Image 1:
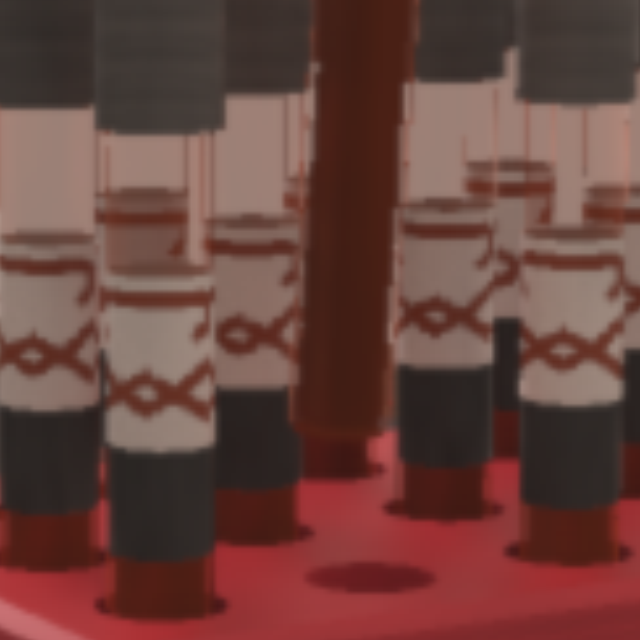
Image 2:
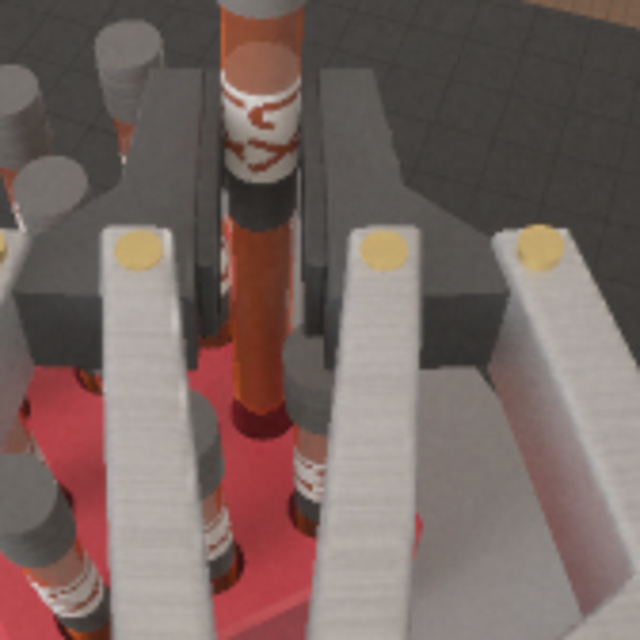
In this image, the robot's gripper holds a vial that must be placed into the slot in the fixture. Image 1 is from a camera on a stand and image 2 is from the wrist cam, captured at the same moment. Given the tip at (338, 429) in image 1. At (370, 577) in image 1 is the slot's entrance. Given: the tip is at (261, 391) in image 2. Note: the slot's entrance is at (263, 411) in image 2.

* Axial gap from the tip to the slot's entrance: 13.0 mm
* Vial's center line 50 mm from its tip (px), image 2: (261, 190)
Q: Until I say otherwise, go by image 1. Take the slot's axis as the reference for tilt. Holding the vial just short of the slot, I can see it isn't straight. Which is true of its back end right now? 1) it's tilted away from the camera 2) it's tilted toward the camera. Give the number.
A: 2
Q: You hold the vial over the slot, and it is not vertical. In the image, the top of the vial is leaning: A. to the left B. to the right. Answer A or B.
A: B
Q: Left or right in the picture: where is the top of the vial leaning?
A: Right
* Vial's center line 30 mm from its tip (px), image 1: (360, 81)
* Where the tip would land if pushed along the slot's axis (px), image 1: (337, 578)
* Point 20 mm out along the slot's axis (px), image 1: (372, 348)
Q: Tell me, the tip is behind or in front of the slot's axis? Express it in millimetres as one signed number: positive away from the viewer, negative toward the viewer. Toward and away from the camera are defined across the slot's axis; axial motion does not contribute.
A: -0.3
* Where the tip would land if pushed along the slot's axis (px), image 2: (264, 425)
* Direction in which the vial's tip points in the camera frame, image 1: [-0.05, 0.97, 0.23]
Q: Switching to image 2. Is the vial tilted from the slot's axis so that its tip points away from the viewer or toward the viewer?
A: Toward
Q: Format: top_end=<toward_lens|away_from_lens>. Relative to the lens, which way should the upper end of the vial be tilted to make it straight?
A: top_end=toward_lens
